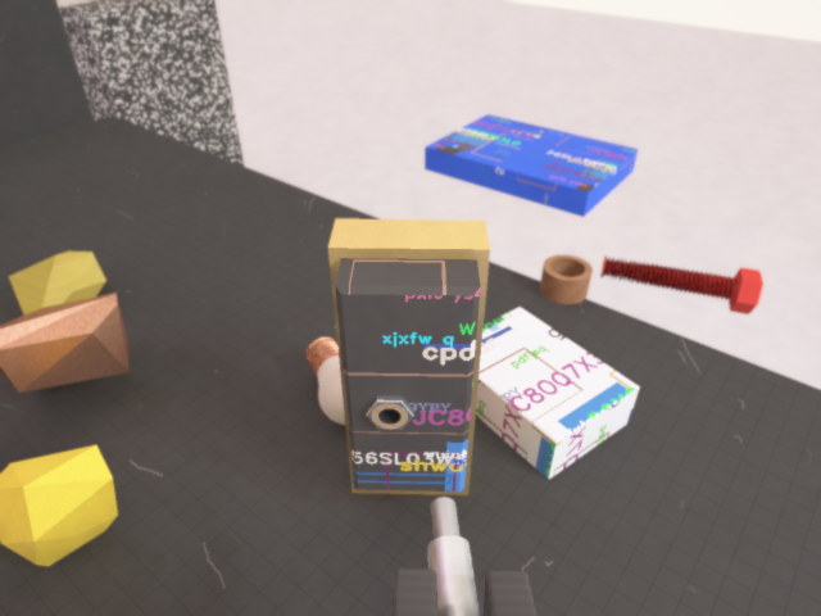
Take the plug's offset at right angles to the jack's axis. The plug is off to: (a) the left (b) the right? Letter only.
b
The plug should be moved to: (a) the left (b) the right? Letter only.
a
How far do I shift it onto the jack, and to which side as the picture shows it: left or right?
13.3 mm to the left
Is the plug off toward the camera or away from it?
toward
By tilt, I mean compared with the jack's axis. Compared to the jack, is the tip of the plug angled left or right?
Left.
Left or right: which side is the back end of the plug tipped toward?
Right
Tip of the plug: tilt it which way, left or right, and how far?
5° to the right
